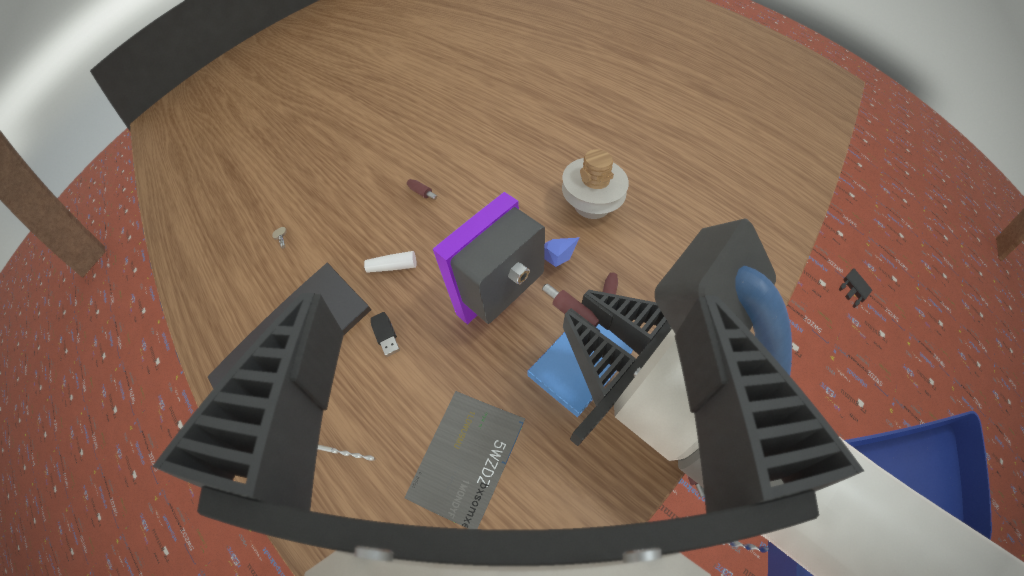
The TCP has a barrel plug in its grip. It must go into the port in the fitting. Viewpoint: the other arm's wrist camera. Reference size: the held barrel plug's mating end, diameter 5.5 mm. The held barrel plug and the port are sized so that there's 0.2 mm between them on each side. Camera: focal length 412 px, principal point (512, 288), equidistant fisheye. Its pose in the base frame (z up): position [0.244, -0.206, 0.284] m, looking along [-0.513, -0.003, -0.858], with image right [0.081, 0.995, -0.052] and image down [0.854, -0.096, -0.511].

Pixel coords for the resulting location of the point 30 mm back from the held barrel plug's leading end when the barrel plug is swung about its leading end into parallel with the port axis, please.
(583, 316)

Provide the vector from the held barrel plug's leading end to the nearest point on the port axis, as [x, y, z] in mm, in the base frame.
[-0.4, 0.5, -8.6]

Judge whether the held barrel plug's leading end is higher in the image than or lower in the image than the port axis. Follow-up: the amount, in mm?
Higher, 2.9 mm

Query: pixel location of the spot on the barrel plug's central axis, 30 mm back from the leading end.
(583, 316)

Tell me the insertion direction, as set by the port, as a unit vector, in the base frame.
[-0.75, -0.66, 0.00]

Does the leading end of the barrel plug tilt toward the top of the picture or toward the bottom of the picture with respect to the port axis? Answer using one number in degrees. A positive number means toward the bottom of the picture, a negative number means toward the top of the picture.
0

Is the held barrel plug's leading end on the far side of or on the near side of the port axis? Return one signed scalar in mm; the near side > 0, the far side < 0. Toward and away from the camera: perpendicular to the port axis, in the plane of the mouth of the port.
+8.2

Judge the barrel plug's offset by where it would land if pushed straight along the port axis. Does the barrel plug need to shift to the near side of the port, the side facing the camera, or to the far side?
far

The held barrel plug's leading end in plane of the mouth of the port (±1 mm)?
No

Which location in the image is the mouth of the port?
(523, 276)

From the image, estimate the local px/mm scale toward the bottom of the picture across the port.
1.6

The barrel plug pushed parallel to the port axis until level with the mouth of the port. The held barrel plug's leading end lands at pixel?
(522, 269)

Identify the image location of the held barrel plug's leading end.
(544, 286)

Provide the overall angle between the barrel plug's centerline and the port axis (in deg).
0 deg
